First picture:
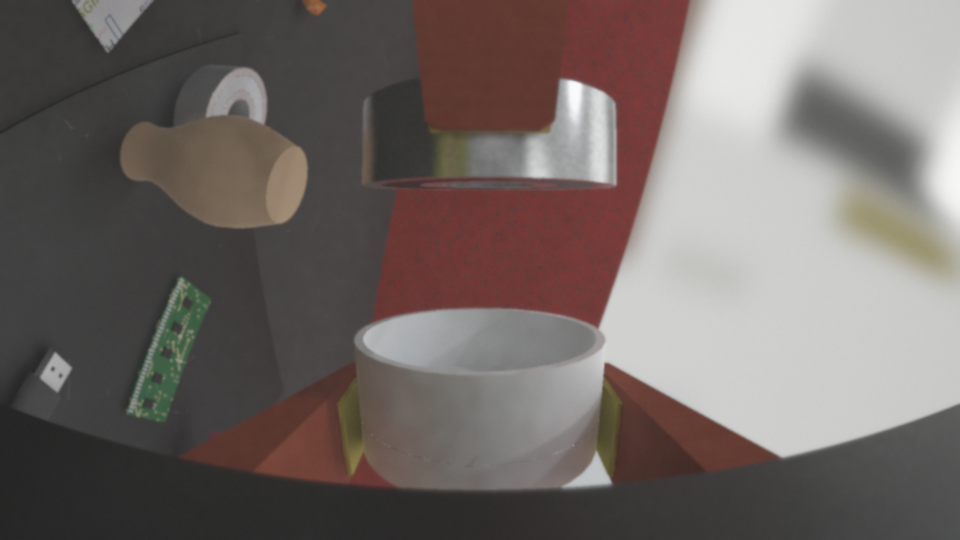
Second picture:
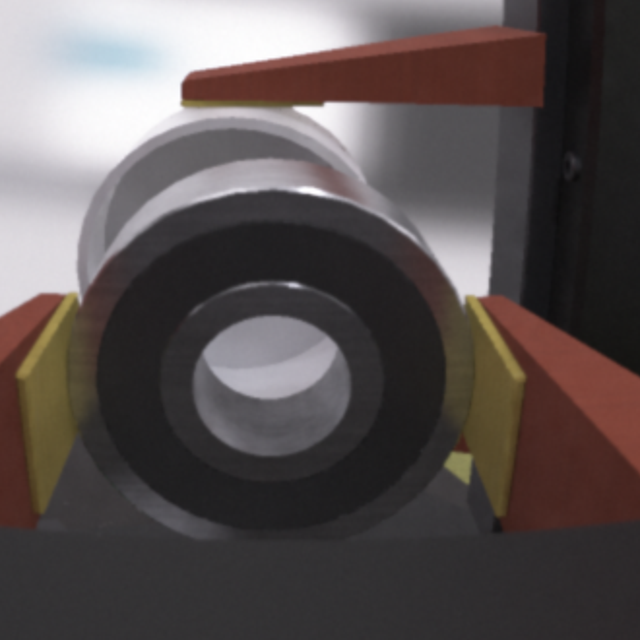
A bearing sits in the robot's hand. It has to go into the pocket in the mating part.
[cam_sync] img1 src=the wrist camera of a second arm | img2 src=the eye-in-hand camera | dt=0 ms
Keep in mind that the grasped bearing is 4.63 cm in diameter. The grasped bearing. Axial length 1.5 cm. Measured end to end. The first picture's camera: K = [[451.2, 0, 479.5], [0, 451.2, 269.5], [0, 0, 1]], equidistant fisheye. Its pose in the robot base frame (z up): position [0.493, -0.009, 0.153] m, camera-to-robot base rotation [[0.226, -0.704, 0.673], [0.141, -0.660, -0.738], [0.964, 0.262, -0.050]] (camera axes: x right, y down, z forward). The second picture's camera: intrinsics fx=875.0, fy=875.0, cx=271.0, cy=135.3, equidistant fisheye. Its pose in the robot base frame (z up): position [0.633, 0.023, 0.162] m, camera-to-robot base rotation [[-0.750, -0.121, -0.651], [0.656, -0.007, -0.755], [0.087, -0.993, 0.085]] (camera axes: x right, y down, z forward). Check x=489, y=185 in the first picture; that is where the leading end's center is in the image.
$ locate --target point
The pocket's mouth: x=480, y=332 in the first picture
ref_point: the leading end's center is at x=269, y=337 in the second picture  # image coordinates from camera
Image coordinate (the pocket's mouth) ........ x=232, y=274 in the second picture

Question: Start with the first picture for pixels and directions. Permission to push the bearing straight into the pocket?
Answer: No. Move the bearing 1.7 mm left and 5.9 mm to the far side. Then push it straight in.

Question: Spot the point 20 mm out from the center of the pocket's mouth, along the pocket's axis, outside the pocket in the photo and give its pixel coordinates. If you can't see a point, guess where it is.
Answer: x=480, y=234

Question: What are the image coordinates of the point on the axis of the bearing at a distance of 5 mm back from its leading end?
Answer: x=489, y=158

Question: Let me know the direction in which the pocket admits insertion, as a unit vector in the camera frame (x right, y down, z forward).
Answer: [0.00, 0.99, 0.12]

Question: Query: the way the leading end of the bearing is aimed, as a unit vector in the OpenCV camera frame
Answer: [0.00, 0.99, 0.14]

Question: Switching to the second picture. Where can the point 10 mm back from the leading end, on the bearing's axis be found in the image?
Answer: x=271, y=370

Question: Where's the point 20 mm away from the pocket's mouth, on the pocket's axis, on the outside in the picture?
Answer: x=226, y=321

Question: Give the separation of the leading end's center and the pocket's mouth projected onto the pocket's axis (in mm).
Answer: 29.4 mm

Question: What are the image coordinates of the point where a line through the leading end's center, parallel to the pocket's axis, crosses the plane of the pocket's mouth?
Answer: x=270, y=264

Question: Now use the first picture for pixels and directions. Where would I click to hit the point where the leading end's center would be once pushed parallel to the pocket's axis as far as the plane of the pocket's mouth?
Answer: x=488, y=340

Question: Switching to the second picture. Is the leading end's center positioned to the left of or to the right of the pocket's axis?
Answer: Right

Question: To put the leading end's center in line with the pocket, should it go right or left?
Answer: Left

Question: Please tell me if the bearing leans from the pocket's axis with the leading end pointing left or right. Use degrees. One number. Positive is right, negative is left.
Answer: -1.2

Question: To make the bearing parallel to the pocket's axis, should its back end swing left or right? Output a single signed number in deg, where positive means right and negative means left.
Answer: -1.2
